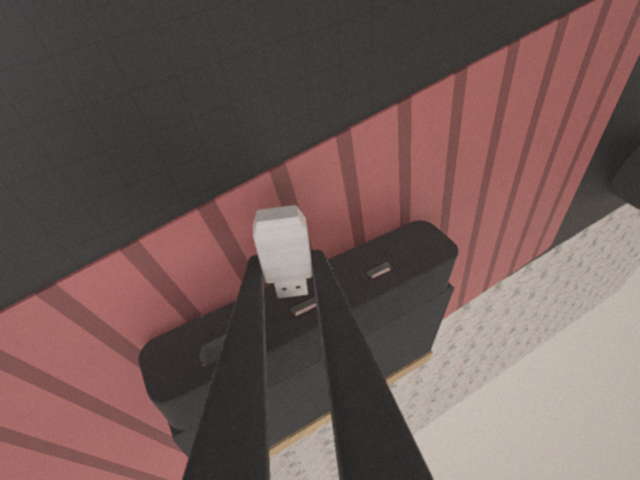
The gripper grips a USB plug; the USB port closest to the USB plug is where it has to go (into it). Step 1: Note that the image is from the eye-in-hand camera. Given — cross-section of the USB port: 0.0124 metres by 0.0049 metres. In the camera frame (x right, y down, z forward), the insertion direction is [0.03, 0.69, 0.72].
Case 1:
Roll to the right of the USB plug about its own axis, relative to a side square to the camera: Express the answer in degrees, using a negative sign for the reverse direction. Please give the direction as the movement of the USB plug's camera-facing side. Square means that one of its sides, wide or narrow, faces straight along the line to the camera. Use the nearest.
-5

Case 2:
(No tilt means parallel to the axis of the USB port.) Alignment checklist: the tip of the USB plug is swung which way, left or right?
right

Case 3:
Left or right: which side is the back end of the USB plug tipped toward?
Left

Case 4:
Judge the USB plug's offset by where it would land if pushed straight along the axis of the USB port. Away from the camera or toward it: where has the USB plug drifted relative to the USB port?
Toward it

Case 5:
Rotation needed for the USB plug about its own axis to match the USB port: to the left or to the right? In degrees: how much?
right, 24 degrees

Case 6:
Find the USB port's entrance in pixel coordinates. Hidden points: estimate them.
[305, 306]

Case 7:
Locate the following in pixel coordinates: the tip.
[292, 291]

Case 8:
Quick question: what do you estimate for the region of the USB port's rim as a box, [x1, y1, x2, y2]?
[289, 296, 320, 317]

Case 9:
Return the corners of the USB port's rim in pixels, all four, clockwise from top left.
[289, 308], [315, 296], [320, 304], [294, 317]

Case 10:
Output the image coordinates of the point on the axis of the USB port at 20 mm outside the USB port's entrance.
[302, 276]

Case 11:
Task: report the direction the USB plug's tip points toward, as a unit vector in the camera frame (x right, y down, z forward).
[0.07, 0.67, 0.74]

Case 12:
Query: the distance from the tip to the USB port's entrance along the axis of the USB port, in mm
13.8 mm

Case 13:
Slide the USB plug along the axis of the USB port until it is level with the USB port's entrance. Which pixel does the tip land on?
[294, 311]
